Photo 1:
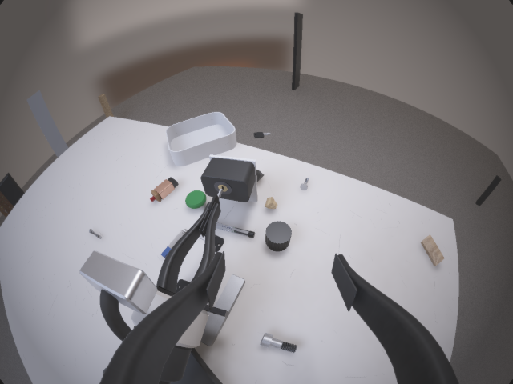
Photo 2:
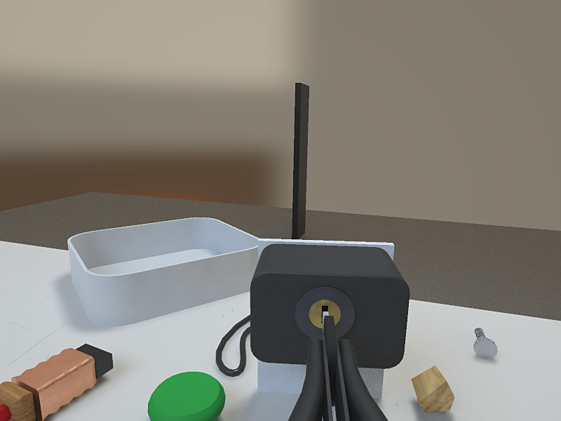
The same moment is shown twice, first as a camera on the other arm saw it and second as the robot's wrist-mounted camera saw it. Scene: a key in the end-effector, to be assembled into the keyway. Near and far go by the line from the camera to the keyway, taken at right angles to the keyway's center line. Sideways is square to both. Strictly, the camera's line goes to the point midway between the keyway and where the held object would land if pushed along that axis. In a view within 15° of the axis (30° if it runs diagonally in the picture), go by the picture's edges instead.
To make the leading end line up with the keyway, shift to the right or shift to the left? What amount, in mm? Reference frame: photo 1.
0 mm
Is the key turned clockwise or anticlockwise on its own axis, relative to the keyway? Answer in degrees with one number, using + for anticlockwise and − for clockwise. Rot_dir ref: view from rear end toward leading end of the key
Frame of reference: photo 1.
0
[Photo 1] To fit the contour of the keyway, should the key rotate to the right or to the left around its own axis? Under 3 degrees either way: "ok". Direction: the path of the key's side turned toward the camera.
ok
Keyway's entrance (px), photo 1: [222, 188]
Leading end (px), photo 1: [222, 189]
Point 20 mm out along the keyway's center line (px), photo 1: [217, 198]
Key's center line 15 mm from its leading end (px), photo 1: [218, 197]
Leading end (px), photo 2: [324, 316]
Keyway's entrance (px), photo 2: [324, 314]
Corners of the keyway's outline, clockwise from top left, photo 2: [322, 305], [328, 305], [327, 323], [321, 322]
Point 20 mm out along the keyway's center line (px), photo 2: [327, 339]
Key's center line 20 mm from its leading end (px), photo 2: [327, 341]
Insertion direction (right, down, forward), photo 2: [0.06, -0.22, 0.97]
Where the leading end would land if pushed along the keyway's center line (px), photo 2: [324, 314]
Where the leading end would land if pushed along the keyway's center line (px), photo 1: [222, 188]
